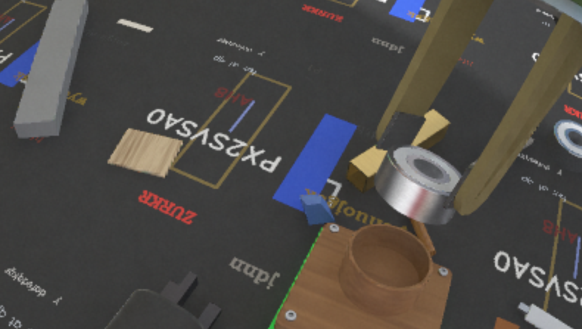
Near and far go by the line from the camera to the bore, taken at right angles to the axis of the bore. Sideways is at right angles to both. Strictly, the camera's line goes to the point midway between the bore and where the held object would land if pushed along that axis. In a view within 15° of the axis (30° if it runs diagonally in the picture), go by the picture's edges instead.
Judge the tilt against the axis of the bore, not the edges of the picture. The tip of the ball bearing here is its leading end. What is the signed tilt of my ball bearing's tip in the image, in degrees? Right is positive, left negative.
-5°
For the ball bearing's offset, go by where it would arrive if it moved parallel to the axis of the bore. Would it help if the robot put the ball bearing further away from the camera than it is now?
No
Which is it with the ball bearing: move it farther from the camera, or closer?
Move it closer to the camera, 4.2 mm.
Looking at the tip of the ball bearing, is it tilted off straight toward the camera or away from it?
Toward
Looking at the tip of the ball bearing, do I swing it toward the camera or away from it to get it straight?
Away
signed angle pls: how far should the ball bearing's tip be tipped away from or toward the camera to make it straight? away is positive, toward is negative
+11°
